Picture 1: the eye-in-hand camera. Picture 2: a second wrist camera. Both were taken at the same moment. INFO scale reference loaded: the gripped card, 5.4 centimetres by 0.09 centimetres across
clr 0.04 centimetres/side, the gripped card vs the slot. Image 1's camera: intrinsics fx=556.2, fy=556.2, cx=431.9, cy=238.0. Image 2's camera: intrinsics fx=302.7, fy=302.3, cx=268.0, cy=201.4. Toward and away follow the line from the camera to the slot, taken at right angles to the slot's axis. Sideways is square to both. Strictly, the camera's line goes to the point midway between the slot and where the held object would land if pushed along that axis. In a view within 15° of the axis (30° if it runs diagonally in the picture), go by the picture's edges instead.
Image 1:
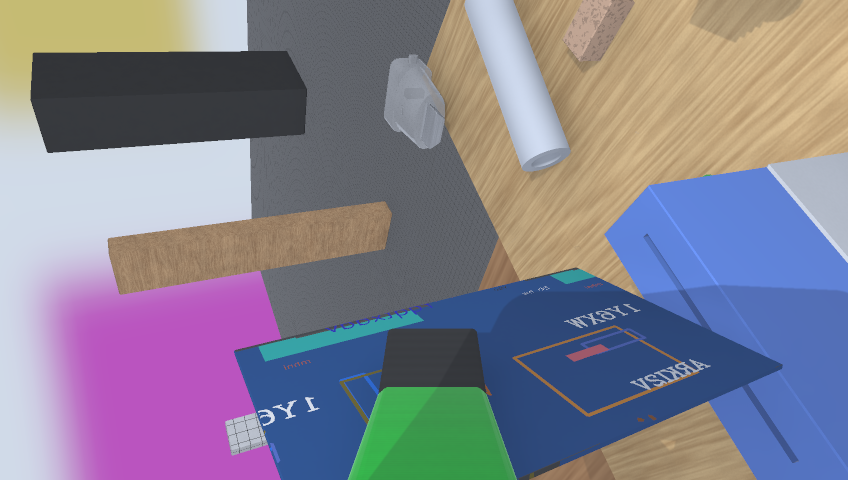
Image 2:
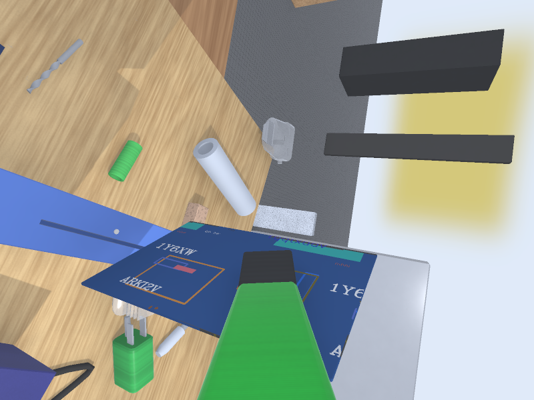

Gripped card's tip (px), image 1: [660, 308]
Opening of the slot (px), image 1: [712, 336]
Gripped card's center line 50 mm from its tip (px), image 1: [466, 369]
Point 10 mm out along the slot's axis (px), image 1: [680, 347]
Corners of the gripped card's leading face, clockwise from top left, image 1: [580, 268], [775, 360], [775, 365], [580, 272]
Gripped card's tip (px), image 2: [145, 247]
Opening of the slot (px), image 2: [112, 240]
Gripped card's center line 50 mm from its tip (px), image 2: [250, 273]
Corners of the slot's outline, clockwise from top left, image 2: [43, 219], [160, 251], [159, 254], [41, 224]
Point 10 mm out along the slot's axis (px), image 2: [130, 244]
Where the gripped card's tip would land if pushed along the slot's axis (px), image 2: [131, 243]
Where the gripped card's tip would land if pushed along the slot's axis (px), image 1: [686, 301]
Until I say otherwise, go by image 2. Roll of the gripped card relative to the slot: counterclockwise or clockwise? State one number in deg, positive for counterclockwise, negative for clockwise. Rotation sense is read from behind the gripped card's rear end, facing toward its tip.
39
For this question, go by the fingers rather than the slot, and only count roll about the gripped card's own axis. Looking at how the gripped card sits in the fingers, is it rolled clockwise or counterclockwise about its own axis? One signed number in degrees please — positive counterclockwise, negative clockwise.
1
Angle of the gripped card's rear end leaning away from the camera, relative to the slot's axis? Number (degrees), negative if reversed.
-1
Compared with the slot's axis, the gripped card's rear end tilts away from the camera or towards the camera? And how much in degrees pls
Towards, 1°
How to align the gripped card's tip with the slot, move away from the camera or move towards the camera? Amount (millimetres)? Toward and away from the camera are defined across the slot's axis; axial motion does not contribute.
Towards, 9.4 mm
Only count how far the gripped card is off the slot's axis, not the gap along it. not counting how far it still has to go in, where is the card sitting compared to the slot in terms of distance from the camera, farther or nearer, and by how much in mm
farther, 9.4 mm
